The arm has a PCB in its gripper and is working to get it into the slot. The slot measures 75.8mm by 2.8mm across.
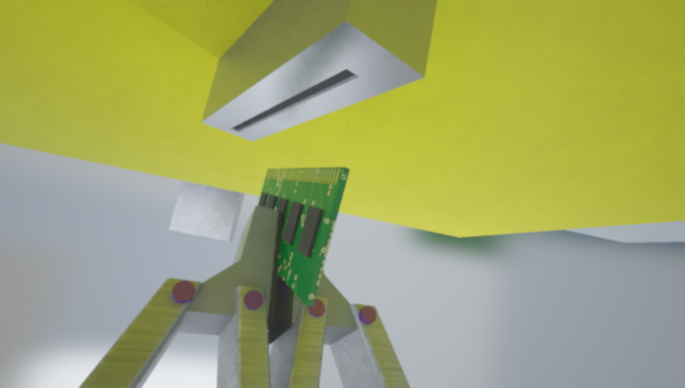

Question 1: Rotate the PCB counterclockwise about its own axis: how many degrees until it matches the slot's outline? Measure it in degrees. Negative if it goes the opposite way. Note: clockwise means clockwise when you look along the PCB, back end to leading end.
-11
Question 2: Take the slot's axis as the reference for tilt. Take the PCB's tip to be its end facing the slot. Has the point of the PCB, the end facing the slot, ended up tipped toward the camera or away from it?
Toward the camera
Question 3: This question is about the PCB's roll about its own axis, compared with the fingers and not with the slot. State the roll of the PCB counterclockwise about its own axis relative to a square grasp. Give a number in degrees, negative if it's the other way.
-3
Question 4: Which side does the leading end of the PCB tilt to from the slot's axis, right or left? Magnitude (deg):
right, 3°
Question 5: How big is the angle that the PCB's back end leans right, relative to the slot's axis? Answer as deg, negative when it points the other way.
-3
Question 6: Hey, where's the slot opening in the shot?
(276, 109)
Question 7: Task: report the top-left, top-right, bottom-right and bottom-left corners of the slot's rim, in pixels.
(231, 128), (345, 71), (354, 76), (238, 131)
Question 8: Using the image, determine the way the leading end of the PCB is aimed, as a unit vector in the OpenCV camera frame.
[0.26, -0.96, 0.05]
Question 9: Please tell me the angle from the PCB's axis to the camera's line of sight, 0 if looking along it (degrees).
85°
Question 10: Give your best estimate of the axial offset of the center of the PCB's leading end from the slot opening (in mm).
17.3 mm
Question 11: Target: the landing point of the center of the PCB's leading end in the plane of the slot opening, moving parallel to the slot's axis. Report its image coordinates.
(307, 117)
